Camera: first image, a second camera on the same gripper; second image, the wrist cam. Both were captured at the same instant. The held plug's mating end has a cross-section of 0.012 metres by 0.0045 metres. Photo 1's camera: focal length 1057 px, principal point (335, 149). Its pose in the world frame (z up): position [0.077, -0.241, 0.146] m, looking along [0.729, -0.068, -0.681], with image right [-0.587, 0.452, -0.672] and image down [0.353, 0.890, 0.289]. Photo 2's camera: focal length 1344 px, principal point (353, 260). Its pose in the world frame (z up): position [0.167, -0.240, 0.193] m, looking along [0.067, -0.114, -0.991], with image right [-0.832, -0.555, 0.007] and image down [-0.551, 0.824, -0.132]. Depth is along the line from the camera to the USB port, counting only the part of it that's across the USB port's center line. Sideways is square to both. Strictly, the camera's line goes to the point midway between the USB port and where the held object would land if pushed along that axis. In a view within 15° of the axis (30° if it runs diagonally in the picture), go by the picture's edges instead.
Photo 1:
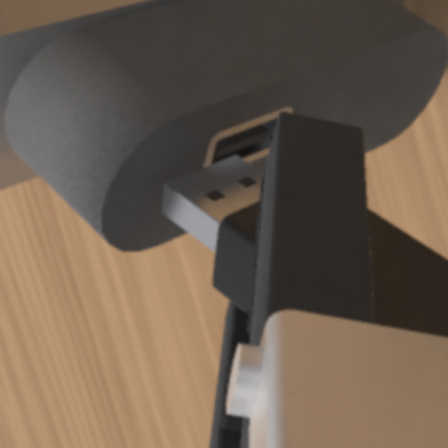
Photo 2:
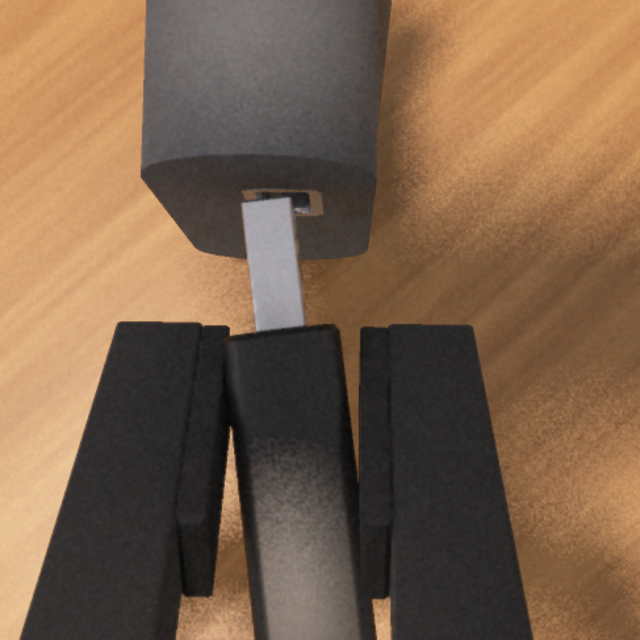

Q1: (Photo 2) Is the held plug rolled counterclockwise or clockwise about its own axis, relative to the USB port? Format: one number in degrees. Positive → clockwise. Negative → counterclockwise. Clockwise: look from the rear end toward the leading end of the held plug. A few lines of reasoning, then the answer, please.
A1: Across its leading end, its midline runs from (245, 211) to (293, 206)
Matched to the USB port, that would run from (245, 211) to (293, 206)
So it's rolled about 0°
So: 0
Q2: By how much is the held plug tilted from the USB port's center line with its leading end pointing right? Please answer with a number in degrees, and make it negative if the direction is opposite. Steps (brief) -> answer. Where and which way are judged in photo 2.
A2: Leading end at (269, 209)
30 mm back along its center line: (306, 533)
If it were straight, that would be at (263, 536)
The difference has a component of 43.1 px right
At about 11.04 px/mm, that's 43.1 / 11.04 = 3.9 mm
Its rear end leans asin(3.9 / 30) = 7° that way, so its leading end points left
So: -7
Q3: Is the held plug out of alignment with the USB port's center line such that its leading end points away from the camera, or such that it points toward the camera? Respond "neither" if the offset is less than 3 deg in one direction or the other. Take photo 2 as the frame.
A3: neither
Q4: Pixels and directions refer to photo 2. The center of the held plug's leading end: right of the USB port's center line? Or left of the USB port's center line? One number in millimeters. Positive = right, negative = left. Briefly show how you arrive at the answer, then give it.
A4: Leading end at (269, 209), USB port at (284, 203)
Gap along the axis ≈ 2.4 mm
Pushed straight in, it lands at (269, 183)
Its miss has a component of 15.0 px left
Scale that way ≈ 10.25 px/mm
Offset = 15.0 / 10.25 = 1.5 mm
So: -1.5
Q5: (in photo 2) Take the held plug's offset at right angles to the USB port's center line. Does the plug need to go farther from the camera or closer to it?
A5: Farther from the camera, by 10.4 mm.
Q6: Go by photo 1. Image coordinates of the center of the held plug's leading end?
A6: (199, 182)
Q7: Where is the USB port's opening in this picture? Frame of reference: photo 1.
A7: (248, 142)
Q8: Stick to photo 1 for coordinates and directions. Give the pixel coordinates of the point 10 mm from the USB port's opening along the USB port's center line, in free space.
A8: (300, 184)
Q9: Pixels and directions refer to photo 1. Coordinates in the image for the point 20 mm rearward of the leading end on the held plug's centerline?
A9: (312, 262)
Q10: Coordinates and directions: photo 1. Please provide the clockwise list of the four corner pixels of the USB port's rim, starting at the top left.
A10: (216, 140), (286, 113), (278, 144), (208, 172)
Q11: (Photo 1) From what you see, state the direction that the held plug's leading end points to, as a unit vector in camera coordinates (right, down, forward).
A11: [-0.72, -0.45, 0.53]
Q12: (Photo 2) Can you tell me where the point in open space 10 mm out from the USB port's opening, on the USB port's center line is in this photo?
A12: (282, 301)
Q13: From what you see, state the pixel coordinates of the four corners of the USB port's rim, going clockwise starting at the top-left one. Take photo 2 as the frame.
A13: (254, 191), (308, 191), (311, 213), (262, 213)
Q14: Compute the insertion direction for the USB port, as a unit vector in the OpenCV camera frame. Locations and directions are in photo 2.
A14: [0.01, -0.99, 0.13]
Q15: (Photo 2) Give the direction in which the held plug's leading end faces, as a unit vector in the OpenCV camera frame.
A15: [-0.12, -0.98, 0.13]
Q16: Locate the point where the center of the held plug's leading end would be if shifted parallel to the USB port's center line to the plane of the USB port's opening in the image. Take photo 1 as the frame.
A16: (186, 171)
